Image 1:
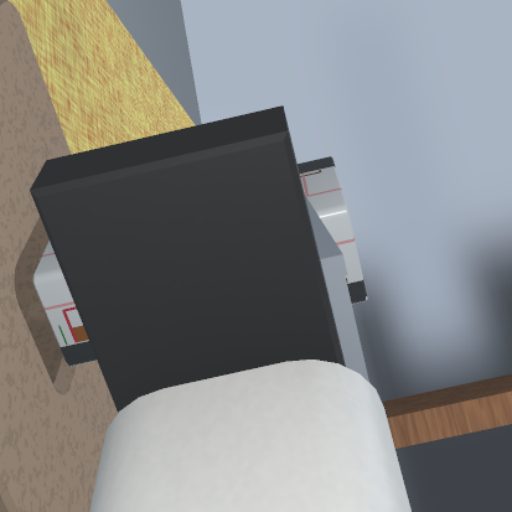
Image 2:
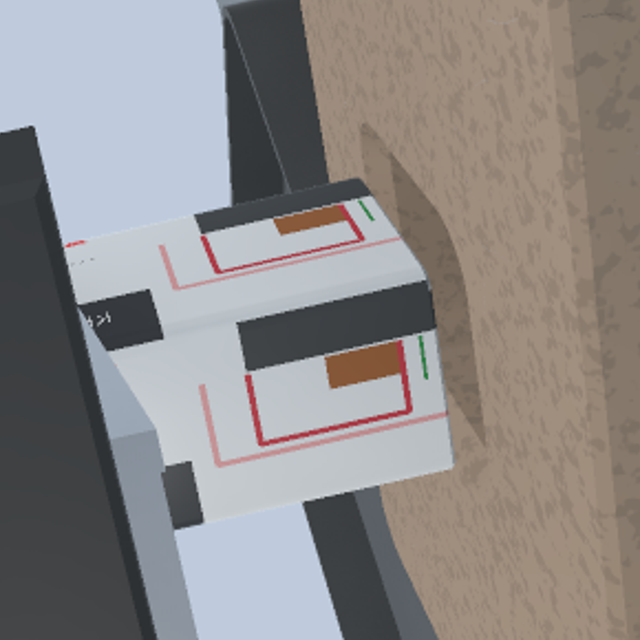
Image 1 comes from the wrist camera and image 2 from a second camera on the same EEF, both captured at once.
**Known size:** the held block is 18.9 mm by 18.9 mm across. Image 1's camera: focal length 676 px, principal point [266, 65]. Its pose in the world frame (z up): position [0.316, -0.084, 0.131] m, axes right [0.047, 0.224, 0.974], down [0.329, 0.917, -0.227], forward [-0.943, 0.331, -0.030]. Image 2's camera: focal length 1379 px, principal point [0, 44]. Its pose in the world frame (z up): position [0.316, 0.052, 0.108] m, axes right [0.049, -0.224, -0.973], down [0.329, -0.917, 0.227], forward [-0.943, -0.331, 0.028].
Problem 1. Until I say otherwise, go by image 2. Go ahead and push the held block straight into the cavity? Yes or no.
Yes. It's lined up and straight, so push it straight in.
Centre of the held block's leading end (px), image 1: [63, 289]
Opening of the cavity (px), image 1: [57, 293]
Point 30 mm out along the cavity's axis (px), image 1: [221, 256]
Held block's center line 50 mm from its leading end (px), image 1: [339, 227]
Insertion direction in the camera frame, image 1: [-0.97, 0.23, 0.03]
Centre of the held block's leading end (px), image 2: [405, 315]
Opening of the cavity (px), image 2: [420, 302]
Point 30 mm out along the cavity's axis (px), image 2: [77, 380]
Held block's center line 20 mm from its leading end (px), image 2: [176, 367]
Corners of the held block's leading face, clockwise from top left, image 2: [357, 170], [430, 273], [458, 475], [385, 349]
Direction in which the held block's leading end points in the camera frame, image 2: [0.97, -0.23, -0.03]
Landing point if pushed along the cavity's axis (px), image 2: [422, 311]
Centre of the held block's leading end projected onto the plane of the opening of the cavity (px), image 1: [55, 290]
